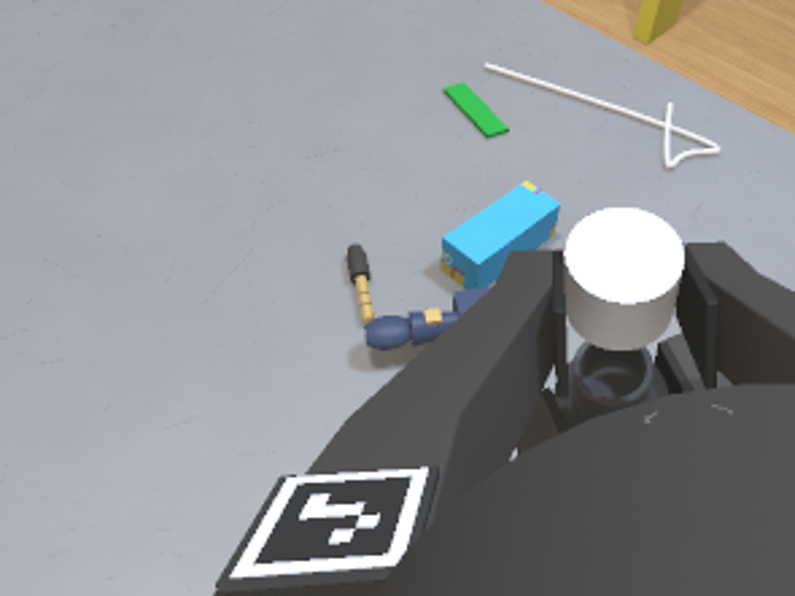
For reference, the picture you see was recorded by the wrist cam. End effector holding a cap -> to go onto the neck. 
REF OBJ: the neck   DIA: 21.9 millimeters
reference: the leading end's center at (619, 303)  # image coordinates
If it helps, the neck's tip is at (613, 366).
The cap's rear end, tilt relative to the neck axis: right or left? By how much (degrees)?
2° right
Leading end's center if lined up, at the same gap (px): (616, 306)
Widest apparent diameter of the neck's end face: 79 px
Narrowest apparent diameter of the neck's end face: 71 px
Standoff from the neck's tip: 29.2 mm

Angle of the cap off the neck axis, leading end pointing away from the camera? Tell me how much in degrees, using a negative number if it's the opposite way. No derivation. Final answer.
-1
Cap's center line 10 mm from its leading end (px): (621, 278)
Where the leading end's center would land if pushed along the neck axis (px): (615, 362)
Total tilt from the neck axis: 2°
